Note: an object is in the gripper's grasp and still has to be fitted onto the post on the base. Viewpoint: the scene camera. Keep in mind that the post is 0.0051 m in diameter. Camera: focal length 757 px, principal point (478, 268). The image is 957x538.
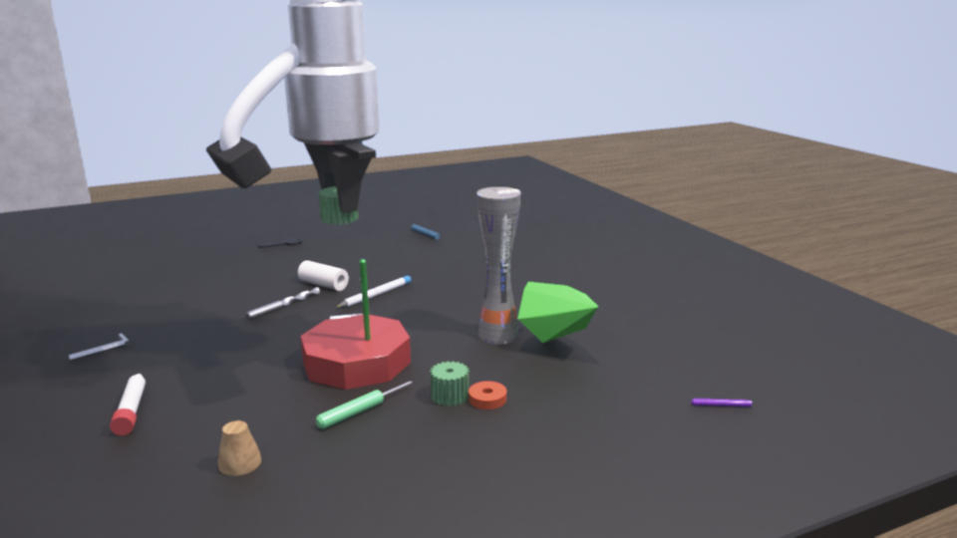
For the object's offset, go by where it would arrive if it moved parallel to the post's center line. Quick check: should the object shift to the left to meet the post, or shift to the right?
It should shift to the right.

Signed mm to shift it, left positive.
-15.5 mm

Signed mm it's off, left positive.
15.5 mm

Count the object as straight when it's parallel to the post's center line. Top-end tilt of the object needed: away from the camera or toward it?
The top end needs tilting 2.6° away from the camera.

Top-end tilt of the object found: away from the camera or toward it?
The top end is tilted 2.6° toward the camera.

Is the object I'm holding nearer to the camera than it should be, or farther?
It's farther than it should be.

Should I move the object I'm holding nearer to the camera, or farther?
I should move it nearer.

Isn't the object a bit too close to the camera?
No
